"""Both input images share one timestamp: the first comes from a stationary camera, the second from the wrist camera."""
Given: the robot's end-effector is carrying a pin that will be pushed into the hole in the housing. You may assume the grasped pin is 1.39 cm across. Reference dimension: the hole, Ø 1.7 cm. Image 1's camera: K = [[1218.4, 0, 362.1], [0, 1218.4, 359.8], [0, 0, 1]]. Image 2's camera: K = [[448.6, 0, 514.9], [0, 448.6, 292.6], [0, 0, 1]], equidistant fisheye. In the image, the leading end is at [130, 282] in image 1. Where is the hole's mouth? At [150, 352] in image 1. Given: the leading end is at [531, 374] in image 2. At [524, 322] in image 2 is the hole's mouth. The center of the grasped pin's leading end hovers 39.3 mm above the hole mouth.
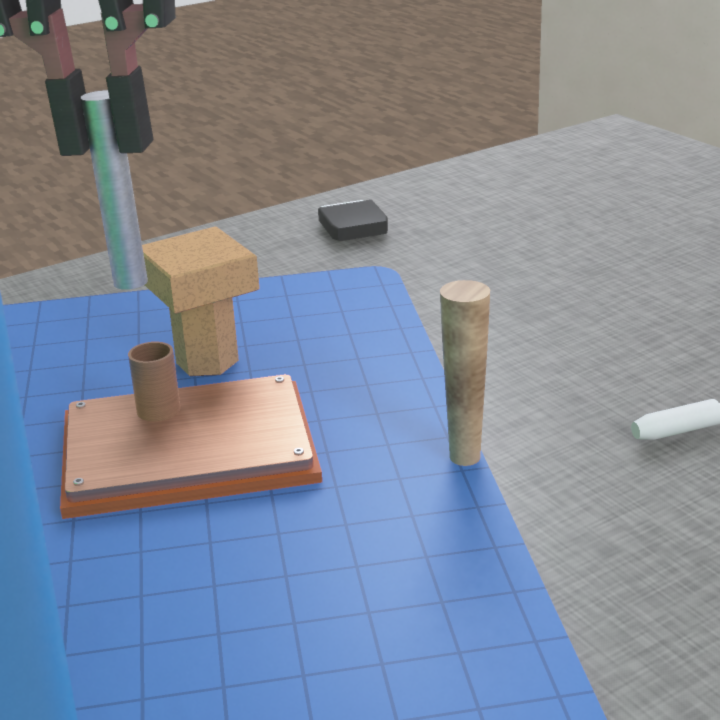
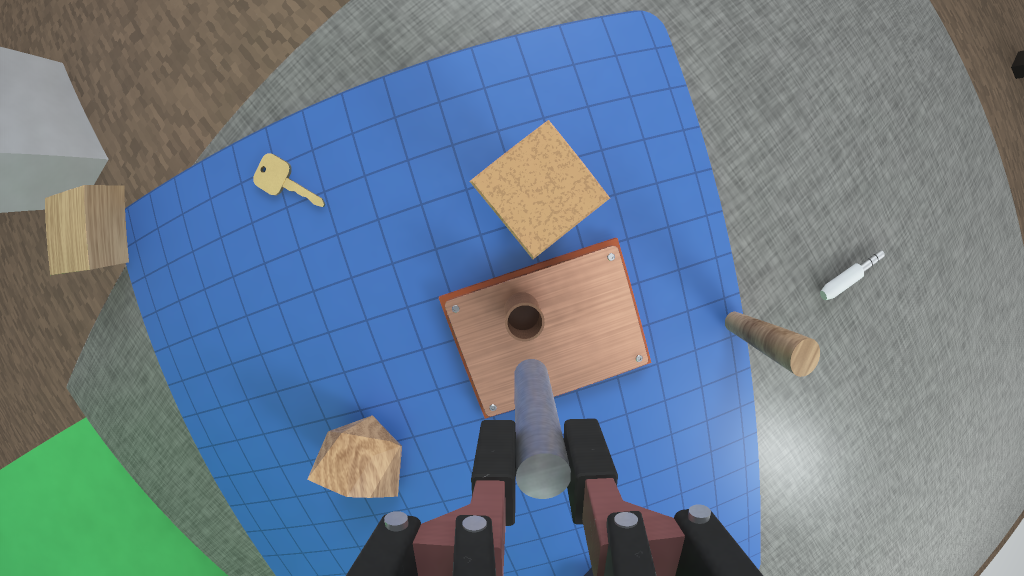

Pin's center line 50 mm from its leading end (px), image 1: [110, 165]
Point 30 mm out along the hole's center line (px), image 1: [141, 289]
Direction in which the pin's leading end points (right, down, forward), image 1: [0.07, 0.89, 0.46]
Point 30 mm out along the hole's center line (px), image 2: [529, 339]
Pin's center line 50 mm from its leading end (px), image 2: [537, 428]
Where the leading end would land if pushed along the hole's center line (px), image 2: [525, 347]
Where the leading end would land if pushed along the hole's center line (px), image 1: [142, 366]

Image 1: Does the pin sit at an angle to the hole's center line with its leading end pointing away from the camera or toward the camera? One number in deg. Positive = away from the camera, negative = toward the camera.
-1.6

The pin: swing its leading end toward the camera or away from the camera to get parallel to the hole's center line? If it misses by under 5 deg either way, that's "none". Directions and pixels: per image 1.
none

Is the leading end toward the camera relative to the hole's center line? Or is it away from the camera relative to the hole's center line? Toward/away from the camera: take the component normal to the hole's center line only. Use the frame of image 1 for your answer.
Toward

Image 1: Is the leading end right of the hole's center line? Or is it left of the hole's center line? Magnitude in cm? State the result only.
Left, 0.40 cm

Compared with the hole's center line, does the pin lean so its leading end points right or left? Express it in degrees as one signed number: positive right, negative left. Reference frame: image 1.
1.2
